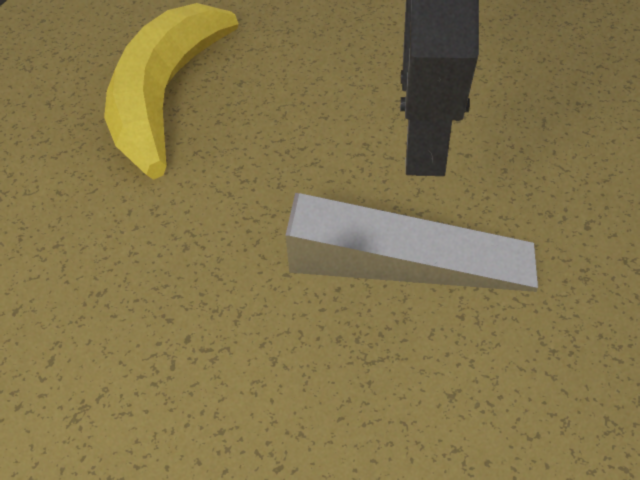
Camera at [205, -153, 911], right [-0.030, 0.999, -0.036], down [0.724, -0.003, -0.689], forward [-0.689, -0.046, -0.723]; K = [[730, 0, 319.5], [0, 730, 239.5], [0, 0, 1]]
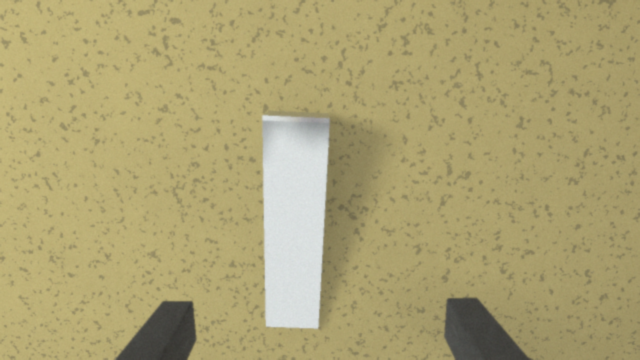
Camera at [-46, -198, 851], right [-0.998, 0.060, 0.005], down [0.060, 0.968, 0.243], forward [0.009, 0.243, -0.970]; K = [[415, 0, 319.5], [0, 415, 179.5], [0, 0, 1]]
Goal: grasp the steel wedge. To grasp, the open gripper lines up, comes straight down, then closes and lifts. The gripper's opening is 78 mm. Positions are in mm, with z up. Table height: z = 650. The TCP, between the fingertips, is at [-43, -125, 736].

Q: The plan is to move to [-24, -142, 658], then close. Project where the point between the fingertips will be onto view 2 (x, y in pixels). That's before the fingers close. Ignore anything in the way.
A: [279, 199]

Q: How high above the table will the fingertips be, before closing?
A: 8 mm

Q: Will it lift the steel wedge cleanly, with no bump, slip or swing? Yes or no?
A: Yes

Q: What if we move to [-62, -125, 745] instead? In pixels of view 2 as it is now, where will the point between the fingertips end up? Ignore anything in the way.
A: [389, 335]

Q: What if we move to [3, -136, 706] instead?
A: [196, 254]

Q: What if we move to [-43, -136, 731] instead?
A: [318, 279]

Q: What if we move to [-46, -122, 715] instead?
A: [329, 292]
